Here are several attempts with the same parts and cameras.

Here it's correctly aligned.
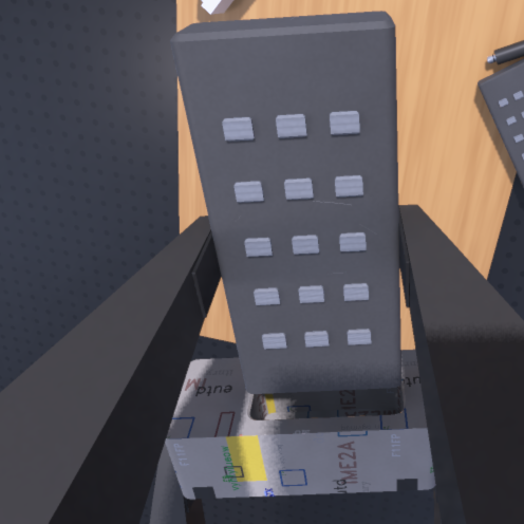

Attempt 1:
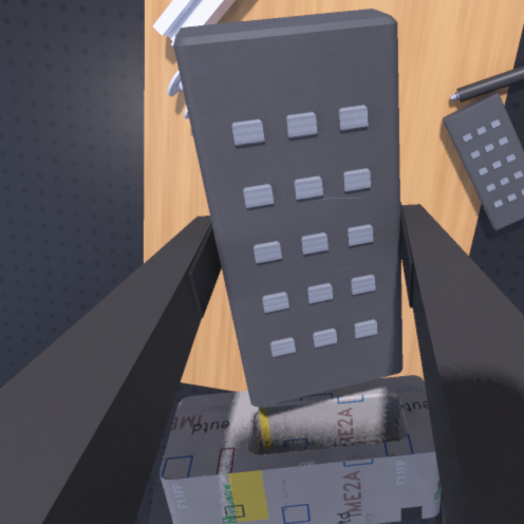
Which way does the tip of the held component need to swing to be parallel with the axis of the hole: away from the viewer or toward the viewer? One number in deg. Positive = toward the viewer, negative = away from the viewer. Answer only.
4

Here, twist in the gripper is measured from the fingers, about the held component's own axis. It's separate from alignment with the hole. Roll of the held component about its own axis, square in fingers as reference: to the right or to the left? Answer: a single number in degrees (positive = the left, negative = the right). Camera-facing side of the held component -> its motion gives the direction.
-14

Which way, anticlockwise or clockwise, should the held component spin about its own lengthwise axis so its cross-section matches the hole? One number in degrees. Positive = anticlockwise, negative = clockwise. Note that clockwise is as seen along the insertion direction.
-9

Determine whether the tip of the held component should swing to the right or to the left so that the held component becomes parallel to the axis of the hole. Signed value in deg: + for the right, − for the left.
-1

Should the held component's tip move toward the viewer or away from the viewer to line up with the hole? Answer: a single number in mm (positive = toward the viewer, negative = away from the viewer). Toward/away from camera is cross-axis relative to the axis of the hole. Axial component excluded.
3.7

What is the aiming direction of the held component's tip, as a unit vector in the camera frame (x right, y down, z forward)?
[0.06, 0.87, 0.48]
